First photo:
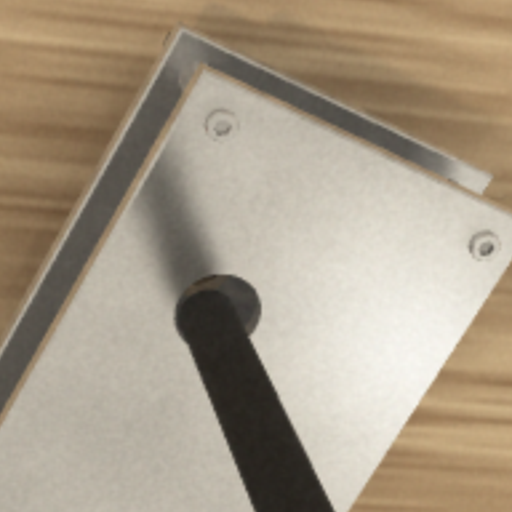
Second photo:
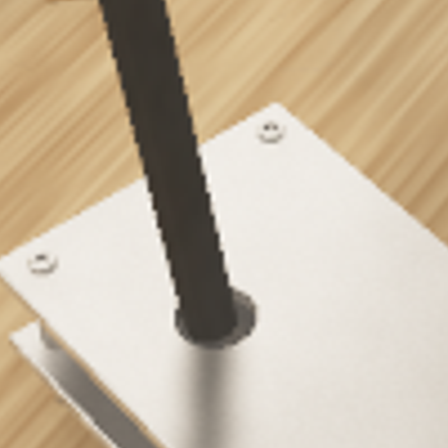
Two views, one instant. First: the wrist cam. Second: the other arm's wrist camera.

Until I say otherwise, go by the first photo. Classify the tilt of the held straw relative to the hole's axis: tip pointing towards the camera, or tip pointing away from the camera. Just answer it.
away
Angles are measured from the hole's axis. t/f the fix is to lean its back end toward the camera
false
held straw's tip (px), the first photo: (207, 316)
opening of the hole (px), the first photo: (217, 313)
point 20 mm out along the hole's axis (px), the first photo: (249, 390)
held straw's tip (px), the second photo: (210, 322)
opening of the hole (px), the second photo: (216, 316)
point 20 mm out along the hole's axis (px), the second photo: (205, 219)
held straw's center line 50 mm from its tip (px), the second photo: (143, 49)
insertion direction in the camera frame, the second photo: [0.03, 0.63, 0.78]
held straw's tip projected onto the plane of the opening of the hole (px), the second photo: (211, 324)
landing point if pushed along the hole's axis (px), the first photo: (206, 314)
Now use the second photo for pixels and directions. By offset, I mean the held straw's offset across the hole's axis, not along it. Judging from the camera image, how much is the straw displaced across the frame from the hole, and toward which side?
1 mm toward the left
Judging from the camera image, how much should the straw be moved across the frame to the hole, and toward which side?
1 mm toward the right
